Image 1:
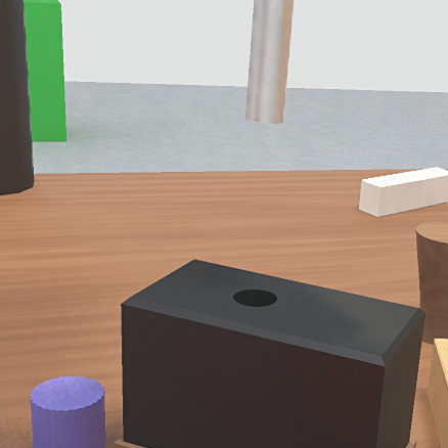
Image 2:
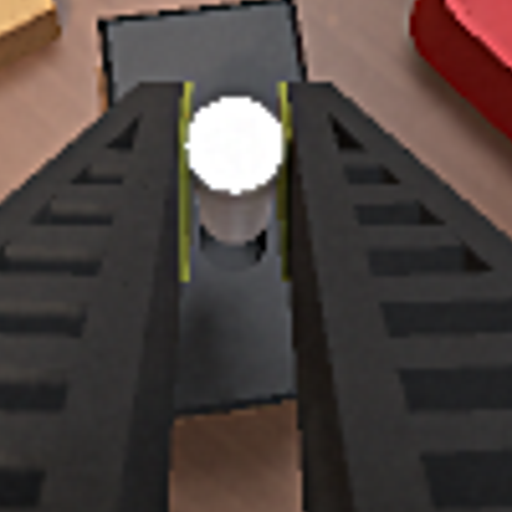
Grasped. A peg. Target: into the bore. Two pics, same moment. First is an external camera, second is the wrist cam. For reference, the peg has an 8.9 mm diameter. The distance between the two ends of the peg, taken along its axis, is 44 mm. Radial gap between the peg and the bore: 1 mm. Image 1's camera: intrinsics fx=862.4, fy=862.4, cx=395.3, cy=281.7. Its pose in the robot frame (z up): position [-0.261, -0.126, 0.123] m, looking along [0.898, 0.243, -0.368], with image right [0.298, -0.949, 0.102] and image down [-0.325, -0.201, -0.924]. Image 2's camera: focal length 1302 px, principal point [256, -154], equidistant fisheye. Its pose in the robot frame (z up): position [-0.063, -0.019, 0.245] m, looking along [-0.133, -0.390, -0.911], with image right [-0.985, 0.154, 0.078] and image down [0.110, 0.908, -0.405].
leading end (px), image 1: [264, 119]
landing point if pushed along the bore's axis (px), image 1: [256, 293]
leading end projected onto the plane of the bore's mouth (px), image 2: [217, 247]
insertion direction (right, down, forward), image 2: [-0.08, 0.40, 0.91]

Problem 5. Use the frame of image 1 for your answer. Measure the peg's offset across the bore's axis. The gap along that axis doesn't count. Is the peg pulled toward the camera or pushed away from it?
pushed

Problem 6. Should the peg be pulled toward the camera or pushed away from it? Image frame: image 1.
pulled
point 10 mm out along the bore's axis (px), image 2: [237, 231]
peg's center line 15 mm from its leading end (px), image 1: [269, 54]
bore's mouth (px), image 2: [233, 238]
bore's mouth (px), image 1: [255, 297]

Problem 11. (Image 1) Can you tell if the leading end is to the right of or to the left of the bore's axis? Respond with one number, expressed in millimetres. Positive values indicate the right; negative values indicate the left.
0
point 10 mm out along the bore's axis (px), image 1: [257, 260]
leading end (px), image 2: [235, 209]
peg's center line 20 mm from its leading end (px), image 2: [235, 184]

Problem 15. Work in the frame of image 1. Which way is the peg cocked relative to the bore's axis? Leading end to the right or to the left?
left

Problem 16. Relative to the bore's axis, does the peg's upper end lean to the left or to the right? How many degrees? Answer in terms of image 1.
2° right

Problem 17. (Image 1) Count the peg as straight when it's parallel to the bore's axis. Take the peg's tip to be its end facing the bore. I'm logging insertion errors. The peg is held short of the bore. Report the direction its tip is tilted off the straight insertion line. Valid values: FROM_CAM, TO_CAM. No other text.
TO_CAM

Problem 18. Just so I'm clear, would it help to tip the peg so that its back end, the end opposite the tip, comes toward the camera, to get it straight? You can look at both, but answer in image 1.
Yes

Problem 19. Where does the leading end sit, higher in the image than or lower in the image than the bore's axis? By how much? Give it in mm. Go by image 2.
1 mm lower

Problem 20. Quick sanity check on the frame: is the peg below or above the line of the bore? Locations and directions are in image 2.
Below
